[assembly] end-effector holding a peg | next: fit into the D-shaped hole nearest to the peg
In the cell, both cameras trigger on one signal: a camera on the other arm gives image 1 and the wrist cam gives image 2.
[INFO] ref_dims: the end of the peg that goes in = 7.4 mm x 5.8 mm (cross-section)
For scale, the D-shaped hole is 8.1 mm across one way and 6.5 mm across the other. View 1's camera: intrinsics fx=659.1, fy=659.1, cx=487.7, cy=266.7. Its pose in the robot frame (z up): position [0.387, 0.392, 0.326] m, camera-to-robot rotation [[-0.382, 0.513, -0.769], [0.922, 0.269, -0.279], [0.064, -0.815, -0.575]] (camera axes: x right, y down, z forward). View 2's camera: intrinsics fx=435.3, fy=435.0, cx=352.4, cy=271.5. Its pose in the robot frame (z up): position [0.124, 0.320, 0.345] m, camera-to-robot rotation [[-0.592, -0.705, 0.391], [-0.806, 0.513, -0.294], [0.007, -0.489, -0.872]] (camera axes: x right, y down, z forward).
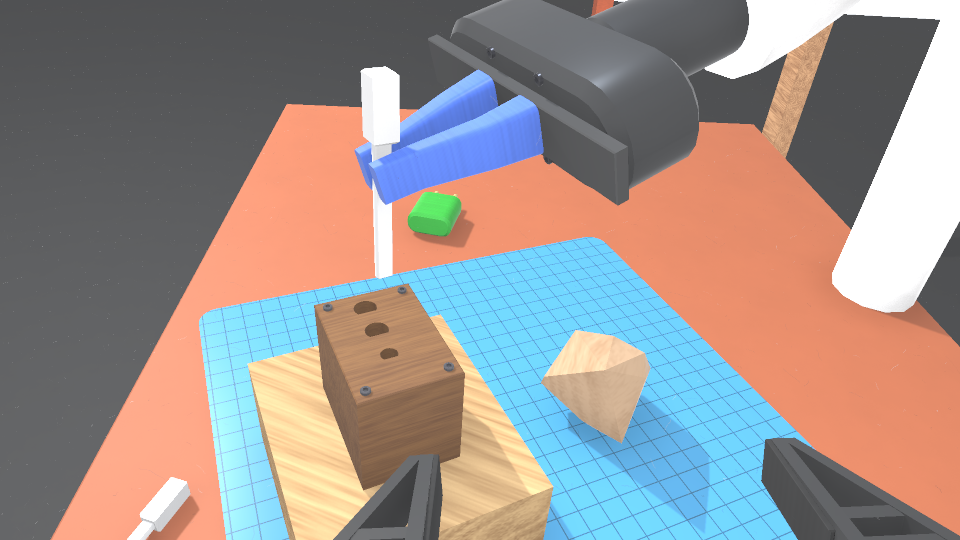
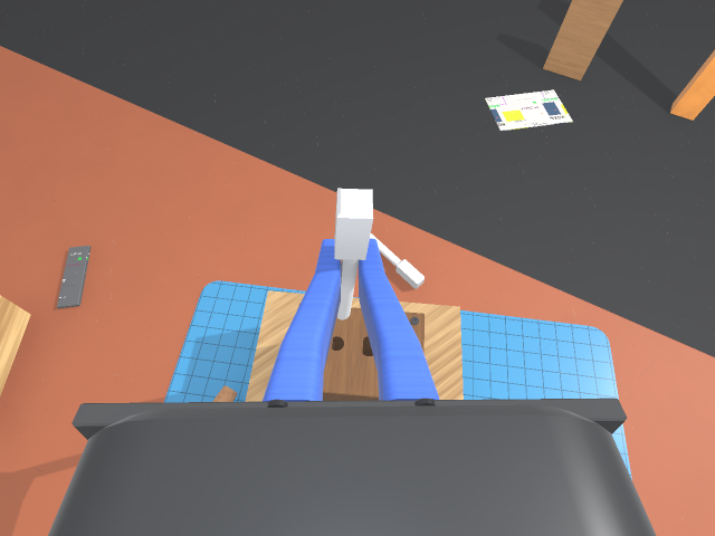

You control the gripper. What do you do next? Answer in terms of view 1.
Swing the peg's tail end 4° nearer to the camera, pivoting on its tip. Roll it 6° clockwise, as seen from its tail end. Move the peg 0.1 cm to the right and 0.3 cm nearer to the camera. Then push it straight in.
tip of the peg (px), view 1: (383, 275)
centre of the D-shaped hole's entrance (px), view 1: (389, 354)
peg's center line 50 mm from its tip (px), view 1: (381, 164)
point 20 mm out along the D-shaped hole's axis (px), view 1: (388, 320)
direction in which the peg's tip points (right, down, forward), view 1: [-0.07, 0.85, 0.52]
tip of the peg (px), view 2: (342, 312)
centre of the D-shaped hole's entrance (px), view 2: (336, 343)
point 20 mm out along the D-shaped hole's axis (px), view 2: (335, 329)
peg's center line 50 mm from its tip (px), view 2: (348, 260)
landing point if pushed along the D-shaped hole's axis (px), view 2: (343, 343)
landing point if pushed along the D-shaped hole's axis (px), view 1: (386, 349)
